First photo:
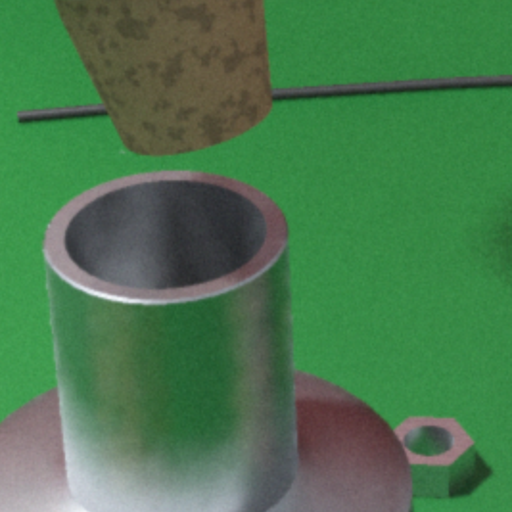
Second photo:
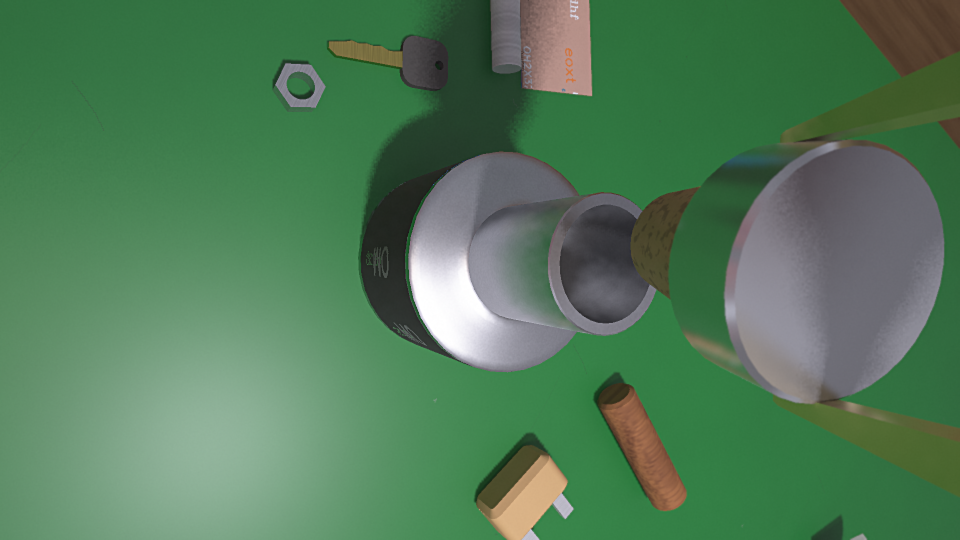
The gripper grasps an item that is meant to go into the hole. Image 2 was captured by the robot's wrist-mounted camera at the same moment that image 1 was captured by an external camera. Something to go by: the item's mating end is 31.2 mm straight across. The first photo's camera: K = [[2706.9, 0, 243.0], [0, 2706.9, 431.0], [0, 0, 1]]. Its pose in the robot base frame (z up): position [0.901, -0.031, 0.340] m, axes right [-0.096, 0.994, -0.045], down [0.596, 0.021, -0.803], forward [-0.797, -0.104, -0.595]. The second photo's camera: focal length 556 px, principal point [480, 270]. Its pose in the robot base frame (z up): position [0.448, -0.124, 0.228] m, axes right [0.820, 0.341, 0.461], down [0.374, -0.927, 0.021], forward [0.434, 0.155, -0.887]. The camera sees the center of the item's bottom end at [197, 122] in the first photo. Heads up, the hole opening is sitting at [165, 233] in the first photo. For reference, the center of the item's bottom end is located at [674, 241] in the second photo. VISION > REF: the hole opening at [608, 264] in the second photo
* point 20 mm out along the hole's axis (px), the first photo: [157, 123]
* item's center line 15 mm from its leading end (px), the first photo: [172, 31]
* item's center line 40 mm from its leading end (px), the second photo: [813, 271]
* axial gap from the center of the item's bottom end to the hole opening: 21 mm
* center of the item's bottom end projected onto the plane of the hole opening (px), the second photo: [616, 243]
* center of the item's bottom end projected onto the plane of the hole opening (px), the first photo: [204, 235]
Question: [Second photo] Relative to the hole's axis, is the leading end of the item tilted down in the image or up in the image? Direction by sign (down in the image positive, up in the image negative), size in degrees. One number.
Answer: -9
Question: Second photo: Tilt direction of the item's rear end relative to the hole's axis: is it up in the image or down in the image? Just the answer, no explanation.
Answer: down
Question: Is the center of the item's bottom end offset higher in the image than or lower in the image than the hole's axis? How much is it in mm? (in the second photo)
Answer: higher, 6 mm
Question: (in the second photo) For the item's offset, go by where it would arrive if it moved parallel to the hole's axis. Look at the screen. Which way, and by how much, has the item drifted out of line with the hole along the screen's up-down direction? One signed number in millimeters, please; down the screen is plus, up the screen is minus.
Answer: -6 mm
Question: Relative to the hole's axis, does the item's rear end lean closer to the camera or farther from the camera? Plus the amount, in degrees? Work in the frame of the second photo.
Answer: closer, 12°
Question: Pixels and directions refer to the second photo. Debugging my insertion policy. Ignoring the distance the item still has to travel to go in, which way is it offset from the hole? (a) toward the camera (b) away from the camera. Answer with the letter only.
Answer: b
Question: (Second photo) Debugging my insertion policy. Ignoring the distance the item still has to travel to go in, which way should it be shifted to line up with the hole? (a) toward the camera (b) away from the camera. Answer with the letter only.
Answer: a
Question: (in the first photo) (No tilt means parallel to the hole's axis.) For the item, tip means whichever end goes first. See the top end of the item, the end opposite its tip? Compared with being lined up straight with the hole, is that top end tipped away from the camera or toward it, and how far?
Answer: Away from the camera, 10 degrees.
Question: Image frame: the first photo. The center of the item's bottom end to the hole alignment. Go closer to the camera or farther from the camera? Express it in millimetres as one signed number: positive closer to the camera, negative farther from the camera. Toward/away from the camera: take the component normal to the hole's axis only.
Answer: -1
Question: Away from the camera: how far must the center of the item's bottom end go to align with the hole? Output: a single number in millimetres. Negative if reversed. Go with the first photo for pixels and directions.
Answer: +1
